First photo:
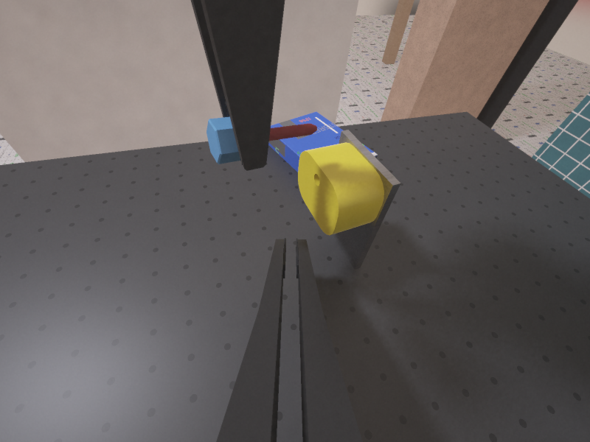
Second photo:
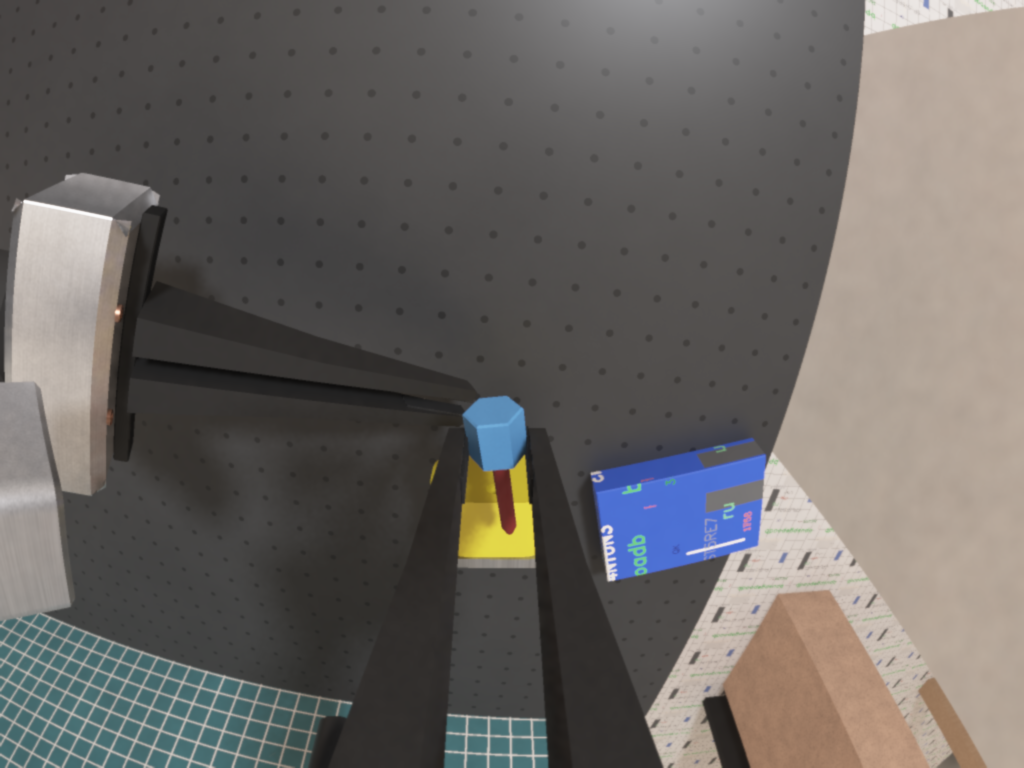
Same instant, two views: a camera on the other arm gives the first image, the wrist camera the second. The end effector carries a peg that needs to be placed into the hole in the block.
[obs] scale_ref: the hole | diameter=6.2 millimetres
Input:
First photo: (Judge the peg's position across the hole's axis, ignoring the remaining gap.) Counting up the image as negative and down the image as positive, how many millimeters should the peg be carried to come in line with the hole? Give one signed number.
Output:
+23 mm

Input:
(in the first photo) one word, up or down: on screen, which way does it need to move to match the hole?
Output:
down

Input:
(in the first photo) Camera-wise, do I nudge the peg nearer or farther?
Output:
farther

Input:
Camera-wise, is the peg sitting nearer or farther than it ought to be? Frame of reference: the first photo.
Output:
nearer

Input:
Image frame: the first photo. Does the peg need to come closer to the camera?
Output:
No.

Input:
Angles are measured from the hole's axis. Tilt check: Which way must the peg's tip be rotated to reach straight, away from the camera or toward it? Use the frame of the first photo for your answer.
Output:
The tip must be rotated 9° toward the camera.
